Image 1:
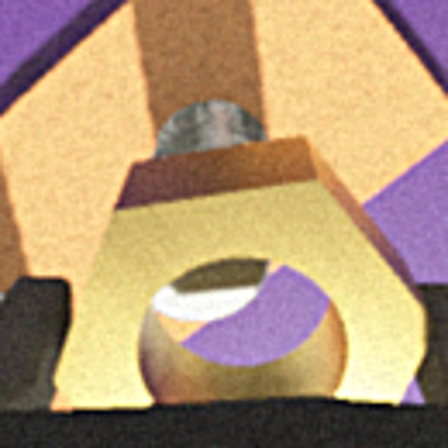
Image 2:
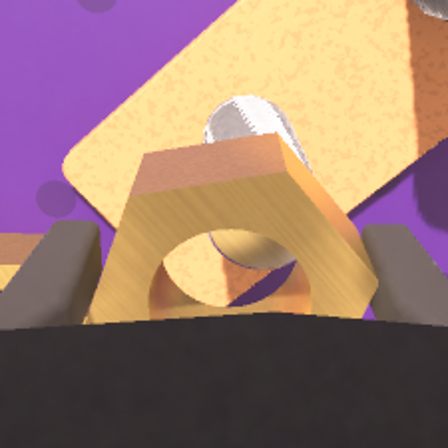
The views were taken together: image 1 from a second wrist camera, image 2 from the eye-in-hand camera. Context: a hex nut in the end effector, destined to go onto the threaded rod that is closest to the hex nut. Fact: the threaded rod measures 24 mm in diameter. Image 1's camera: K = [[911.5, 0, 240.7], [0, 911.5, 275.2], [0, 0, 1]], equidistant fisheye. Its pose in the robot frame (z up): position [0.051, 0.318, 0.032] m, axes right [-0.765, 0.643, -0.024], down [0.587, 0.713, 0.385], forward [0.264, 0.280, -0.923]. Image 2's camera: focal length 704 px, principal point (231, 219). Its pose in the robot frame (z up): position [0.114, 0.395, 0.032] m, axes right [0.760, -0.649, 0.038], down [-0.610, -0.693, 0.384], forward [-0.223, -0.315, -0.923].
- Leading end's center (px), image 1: (241, 285)
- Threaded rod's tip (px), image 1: (194, 252)
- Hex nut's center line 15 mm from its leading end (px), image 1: (242, 335)
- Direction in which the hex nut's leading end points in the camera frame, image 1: [-0.01, -0.38, 0.92]
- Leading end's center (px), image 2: (229, 246)
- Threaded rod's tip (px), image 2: (264, 217)
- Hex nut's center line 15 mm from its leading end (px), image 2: (230, 287)
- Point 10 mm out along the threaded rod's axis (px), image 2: (269, 239)
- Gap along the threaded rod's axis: 12.4 mm
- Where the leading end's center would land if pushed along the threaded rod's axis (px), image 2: (227, 219)
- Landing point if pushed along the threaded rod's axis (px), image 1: (243, 251)

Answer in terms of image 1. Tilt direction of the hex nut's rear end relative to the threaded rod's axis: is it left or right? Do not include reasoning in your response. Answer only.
Right

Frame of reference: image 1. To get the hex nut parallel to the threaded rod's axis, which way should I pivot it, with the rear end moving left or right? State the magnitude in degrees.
2° left

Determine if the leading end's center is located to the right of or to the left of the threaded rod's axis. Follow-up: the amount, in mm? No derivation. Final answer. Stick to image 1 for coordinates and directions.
7.1 mm right

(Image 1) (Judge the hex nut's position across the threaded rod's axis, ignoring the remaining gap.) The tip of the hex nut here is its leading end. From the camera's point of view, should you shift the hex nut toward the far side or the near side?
The far side

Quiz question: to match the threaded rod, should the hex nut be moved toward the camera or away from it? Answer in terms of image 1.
Away from it
